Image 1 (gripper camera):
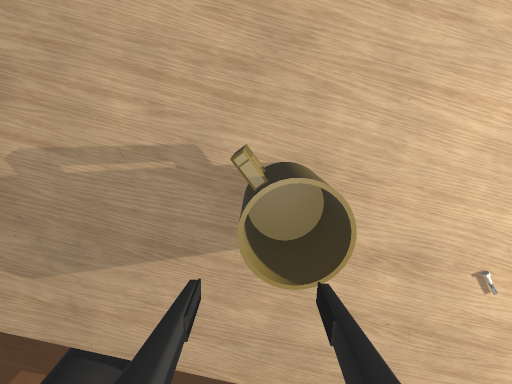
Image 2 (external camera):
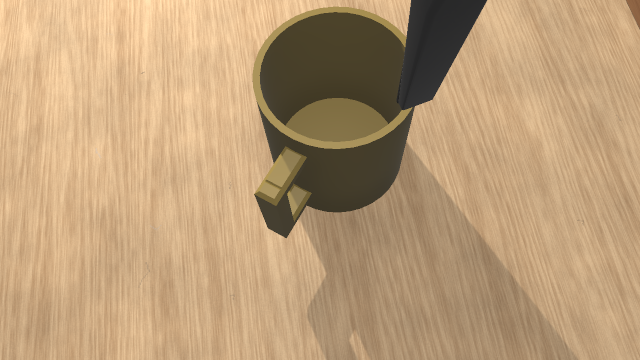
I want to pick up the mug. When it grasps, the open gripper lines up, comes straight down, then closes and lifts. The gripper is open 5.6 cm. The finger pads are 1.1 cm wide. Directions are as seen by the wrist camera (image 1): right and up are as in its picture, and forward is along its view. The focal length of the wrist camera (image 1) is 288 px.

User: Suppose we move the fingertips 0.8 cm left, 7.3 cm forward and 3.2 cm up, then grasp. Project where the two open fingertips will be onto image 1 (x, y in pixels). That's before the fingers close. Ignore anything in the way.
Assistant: (209, 211) and (285, 214)

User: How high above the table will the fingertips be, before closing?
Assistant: 6.4 cm

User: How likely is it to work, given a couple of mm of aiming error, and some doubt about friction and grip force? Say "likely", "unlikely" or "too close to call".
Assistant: likely

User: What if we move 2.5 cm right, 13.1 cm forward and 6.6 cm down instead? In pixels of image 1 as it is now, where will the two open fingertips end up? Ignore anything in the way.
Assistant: (254, 312) and (314, 313)

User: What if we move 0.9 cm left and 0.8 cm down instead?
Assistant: (181, 305) and (297, 309)

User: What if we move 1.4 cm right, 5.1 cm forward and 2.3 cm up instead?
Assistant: (237, 228) and (321, 230)

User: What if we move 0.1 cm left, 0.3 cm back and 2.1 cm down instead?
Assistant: (197, 336) and (315, 339)
